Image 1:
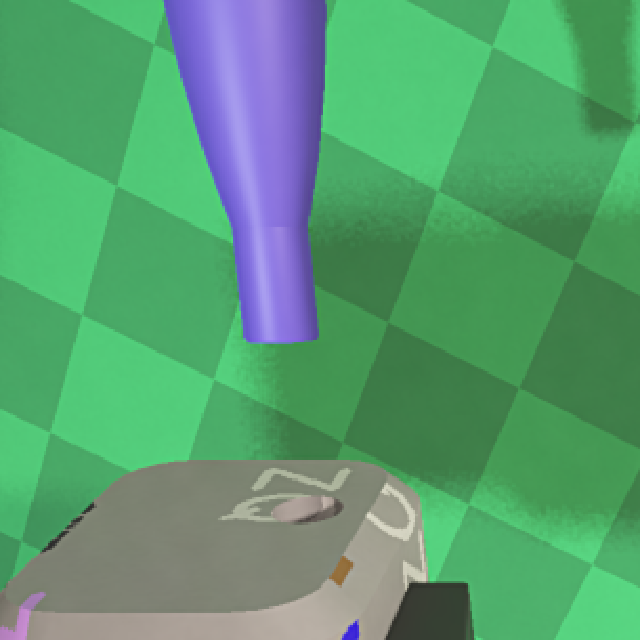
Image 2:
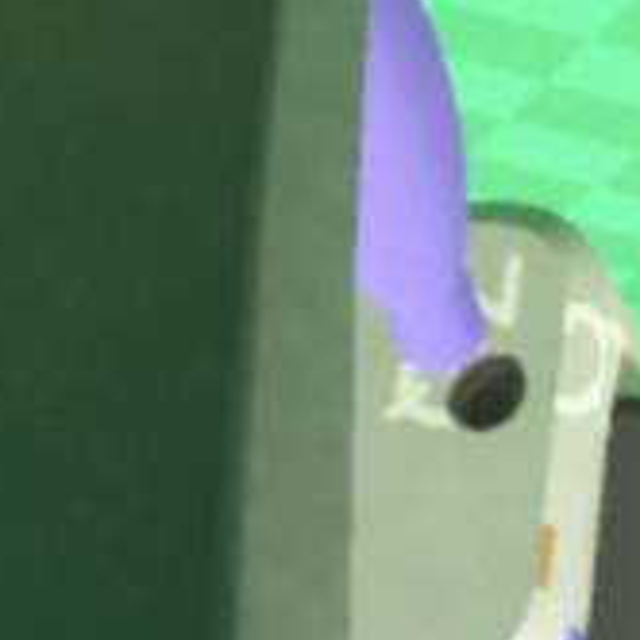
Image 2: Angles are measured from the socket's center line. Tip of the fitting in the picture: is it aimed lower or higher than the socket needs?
lower
